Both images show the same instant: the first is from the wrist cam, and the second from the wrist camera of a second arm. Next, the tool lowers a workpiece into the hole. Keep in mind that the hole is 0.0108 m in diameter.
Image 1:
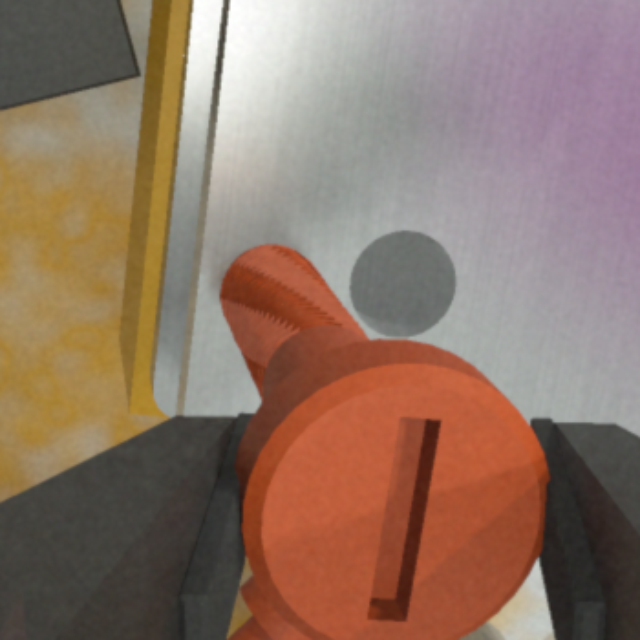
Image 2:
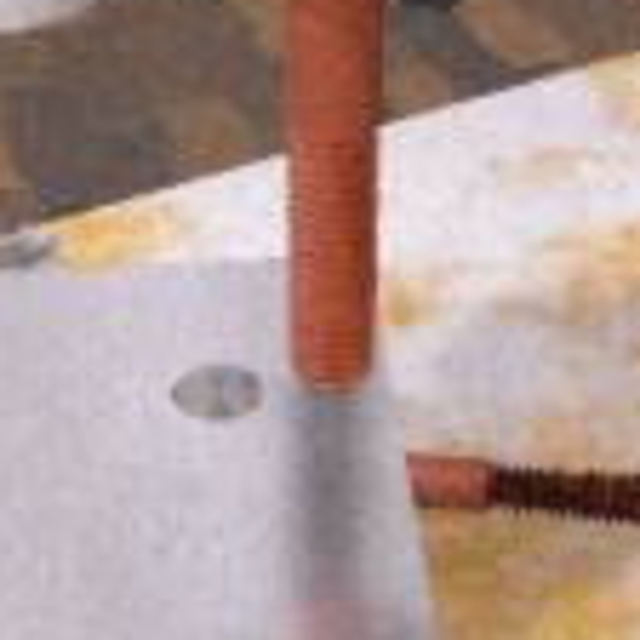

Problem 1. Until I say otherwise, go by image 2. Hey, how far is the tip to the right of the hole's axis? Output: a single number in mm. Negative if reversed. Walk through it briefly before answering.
Tip at (331, 364), hole at (218, 392)
Gap along the axis ≈ 1.7 mm
Pushed straight in, it lands at (331, 376)
Its miss has a component of 113.4 px to the right
Scale that way ≈ 8.6 px/mm
Offset = 113.4 / 8.6 = 13.2 mm
Answer: +13.2
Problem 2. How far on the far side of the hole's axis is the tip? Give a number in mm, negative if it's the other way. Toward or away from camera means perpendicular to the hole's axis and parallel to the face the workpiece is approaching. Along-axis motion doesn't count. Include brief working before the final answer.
Image 2: tip at (331, 364), hole at (218, 392)
Image 1: tip at (270, 293), hole at (403, 284)
Let g be the gap along the axis, d the offset away from image 2's camera, and s the offset to the right in image 2
s ≈ 13.2 mm
In image 2 it looks 2.5 mm out along the axis: 0.8 g + 0.6 d - 0.03 s = 2.5
In image 1 it looks -9.9 mm across the axis (right is positive): -0.8 d - 0.6 s = -9.9
Solving: g = 1.8 mm, d = 2.5 mm
Answer: +2.5
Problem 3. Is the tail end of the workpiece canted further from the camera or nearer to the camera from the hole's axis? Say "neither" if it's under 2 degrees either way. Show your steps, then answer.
If it were straight, the workpiece would be seen about 54° from end-on
It's seen about 54° from end-on
Its tail end leans 54 - 54 = 0°
Answer: neither
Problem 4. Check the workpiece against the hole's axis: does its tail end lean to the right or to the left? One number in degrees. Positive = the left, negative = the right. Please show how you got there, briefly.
Tip at (331, 364)
30 mm back along its center line: (333, 125)
If it were straight, that would be at (334, 125)
The difference has a component of 0.9 px to the left
At about 9.78 px/mm, that's 0.9 / 9.78 = 0.1 mm
Its tail end leans asin(0.1 / 30) = 0° that way
Answer: 0
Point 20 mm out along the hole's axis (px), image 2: (210, 241)
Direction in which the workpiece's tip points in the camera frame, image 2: [0.04, 0.71, 0.70]
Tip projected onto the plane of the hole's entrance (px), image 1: (268, 289)
